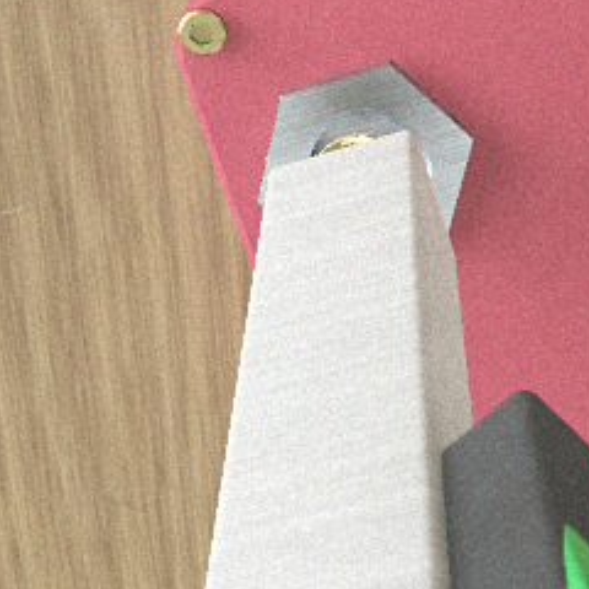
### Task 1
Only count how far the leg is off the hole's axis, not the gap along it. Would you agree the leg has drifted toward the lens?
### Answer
Yes
